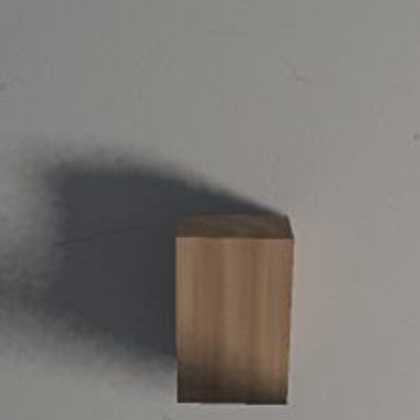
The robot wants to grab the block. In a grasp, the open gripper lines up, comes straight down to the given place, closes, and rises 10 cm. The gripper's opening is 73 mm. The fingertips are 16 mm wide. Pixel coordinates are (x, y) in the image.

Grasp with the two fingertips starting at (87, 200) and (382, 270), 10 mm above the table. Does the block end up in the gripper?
Yes.
